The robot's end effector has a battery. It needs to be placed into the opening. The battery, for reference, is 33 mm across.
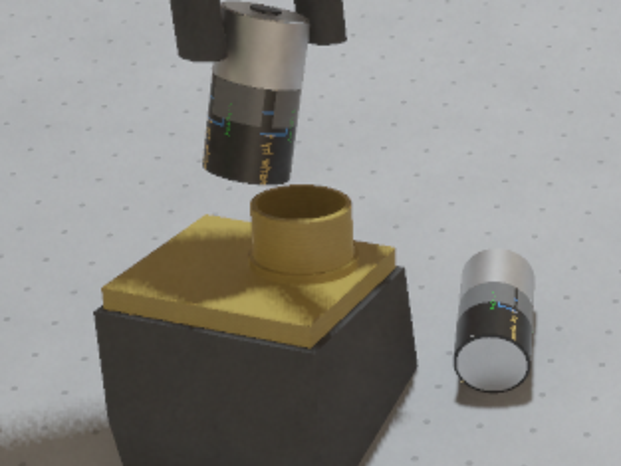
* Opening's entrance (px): (301, 202)
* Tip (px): (246, 172)
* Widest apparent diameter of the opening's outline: 90 px
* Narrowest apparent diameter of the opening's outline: 33 px
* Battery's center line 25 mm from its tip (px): (254, 108)
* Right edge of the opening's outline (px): (345, 201)
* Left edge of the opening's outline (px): (256, 203)
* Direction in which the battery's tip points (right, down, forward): [-0.21, 0.90, 0.39]
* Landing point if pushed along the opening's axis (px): (248, 206)
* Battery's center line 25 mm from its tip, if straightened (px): (241, 109)
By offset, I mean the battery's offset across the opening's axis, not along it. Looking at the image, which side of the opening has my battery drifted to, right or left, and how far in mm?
Left, 19.9 mm
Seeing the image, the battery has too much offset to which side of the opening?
The left
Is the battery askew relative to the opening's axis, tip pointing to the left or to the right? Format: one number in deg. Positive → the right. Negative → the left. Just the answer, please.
-10.4
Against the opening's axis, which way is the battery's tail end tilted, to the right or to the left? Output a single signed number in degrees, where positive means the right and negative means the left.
10.4
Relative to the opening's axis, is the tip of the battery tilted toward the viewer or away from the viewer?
Toward
